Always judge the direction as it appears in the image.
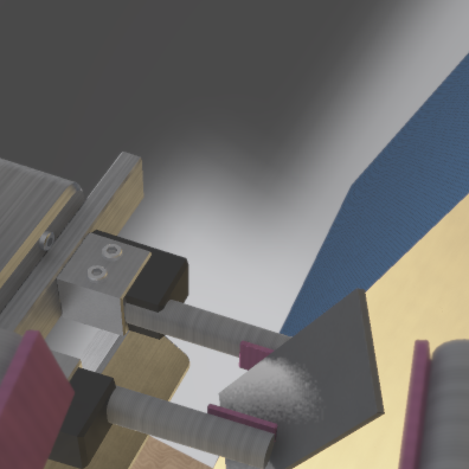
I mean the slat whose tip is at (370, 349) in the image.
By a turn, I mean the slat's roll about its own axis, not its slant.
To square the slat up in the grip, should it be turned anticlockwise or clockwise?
Clockwise
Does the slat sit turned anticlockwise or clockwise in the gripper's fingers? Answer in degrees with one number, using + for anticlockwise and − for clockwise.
+30.6
